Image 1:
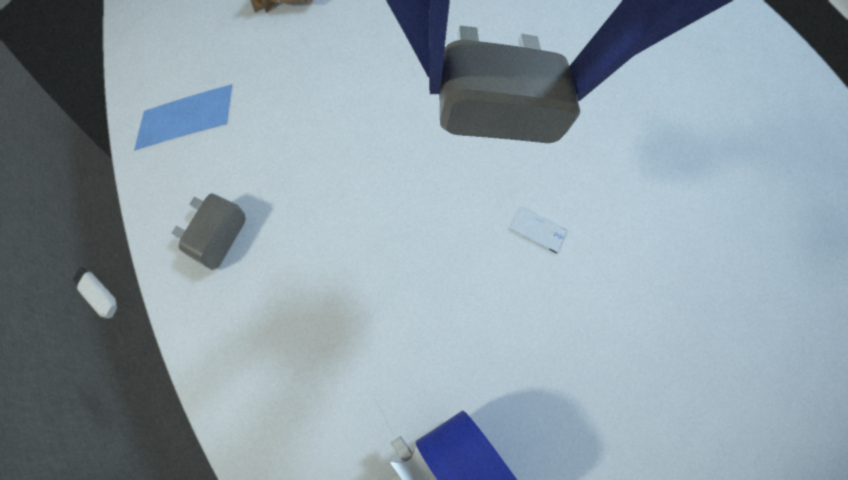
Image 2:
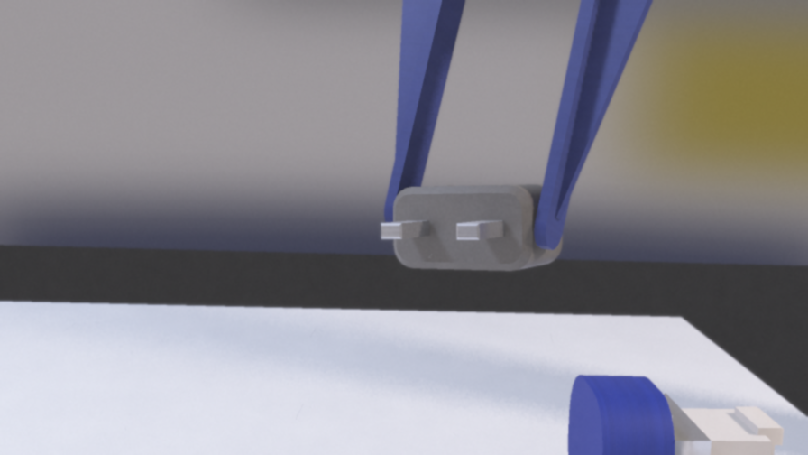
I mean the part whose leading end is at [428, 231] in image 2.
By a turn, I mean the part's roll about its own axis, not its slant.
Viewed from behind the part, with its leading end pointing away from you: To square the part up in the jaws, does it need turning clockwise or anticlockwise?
Anticlockwise

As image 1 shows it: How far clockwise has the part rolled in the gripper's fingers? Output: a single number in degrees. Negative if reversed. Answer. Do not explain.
6
